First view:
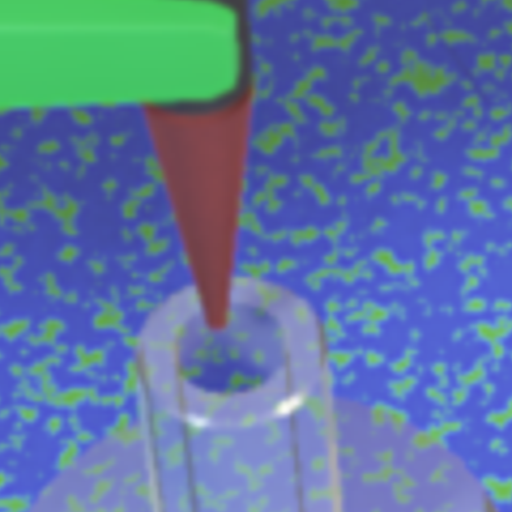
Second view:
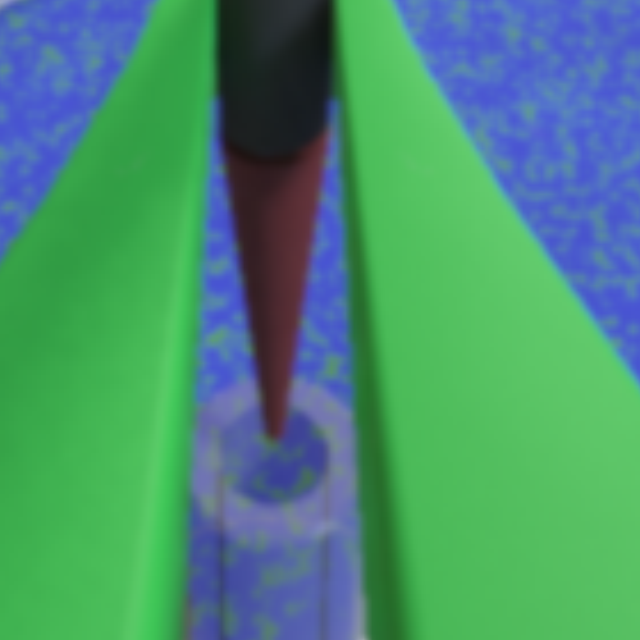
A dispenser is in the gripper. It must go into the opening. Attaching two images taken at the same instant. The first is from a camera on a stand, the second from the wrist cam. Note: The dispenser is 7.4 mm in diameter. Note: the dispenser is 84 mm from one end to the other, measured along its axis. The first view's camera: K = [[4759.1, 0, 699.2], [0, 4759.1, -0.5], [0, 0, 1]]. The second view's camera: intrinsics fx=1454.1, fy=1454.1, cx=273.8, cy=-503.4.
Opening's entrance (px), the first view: (230, 348)
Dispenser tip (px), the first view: (216, 322)
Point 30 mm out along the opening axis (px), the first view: (198, 53)
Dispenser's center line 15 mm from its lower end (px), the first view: (204, 178)
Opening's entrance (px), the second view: (273, 452)
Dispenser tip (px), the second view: (274, 431)
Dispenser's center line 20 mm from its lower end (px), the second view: (274, 186)
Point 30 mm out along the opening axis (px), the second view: (274, 86)
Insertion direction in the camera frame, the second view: [0.00, 0.96, 0.27]
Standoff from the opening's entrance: 3 mm
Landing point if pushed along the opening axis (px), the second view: (274, 462)
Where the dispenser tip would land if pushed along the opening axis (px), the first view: (219, 347)
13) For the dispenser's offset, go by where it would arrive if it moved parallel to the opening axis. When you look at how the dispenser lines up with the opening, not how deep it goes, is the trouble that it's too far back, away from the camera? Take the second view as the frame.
No
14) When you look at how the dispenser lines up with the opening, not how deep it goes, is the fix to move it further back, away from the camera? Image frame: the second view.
Yes
